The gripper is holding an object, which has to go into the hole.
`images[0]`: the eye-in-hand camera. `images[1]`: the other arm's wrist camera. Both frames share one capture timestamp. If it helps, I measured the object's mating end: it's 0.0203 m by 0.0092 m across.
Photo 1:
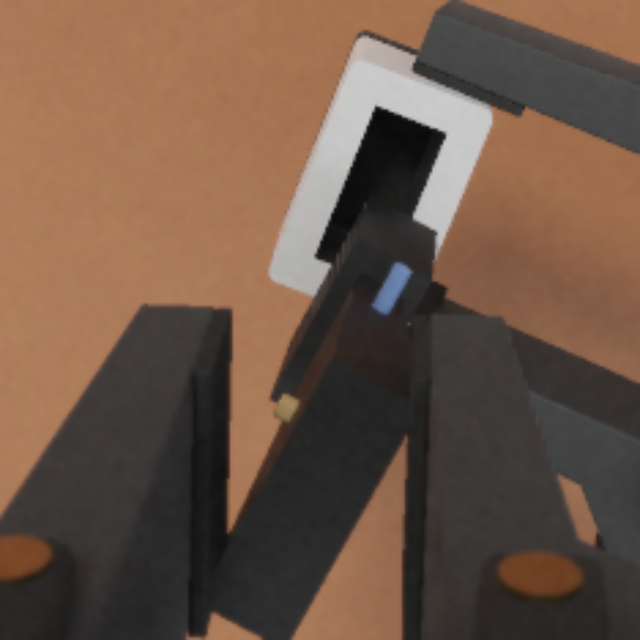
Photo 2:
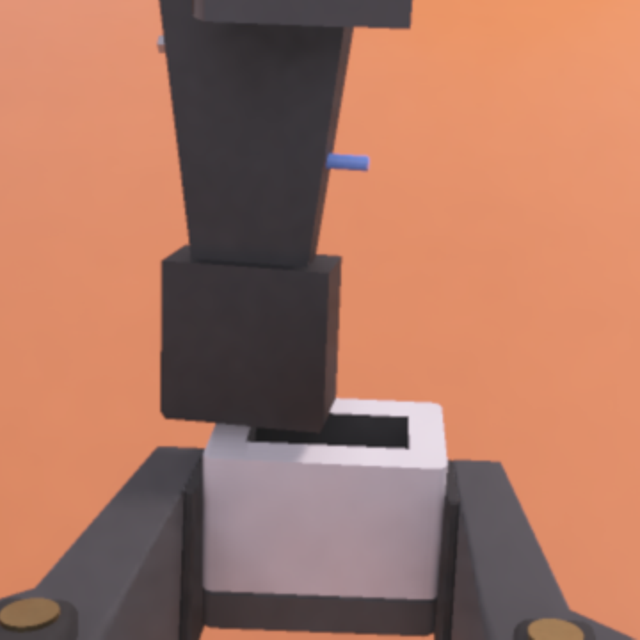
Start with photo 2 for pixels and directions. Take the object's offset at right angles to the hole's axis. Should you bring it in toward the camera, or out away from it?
Out away from it
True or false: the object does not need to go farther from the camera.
False
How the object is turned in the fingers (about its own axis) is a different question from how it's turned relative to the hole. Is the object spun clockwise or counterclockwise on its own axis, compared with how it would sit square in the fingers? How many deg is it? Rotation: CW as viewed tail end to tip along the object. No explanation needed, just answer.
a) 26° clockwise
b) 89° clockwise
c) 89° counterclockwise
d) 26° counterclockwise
a
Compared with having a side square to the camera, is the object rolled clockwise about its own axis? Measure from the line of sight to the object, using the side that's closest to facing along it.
yes
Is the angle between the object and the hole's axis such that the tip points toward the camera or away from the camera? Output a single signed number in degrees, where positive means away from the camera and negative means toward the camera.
-3
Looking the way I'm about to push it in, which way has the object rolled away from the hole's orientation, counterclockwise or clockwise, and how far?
Clockwise, 6°.
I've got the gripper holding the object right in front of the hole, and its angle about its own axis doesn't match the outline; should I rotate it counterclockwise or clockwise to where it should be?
Rotate it 6° counterclockwise.
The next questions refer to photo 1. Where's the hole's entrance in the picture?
(380, 195)
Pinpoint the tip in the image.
(364, 283)
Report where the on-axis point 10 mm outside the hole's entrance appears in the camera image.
(379, 218)
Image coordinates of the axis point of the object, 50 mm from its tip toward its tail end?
(320, 457)
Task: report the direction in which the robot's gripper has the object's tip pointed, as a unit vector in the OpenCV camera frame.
[0.04, -0.11, 0.99]
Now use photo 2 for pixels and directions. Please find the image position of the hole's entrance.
(330, 428)
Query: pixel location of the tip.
(250, 412)
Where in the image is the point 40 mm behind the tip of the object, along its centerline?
(258, 95)
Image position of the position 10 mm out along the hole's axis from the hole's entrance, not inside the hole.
(333, 356)
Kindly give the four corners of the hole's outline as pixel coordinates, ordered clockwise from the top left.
(256, 409), (408, 416), (409, 449), (245, 442)
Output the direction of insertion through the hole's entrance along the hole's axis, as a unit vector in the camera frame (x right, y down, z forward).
[-0.06, 0.97, 0.24]
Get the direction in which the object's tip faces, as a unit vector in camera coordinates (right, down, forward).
[-0.05, 0.98, 0.19]
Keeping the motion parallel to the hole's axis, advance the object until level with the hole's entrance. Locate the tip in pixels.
(250, 432)
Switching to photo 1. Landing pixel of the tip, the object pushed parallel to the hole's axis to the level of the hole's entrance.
(364, 275)
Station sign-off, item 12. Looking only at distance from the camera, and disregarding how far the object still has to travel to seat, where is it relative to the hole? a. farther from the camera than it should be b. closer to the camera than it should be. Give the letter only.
a
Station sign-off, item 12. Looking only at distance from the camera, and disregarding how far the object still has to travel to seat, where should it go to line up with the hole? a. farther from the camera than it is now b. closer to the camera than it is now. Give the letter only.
b
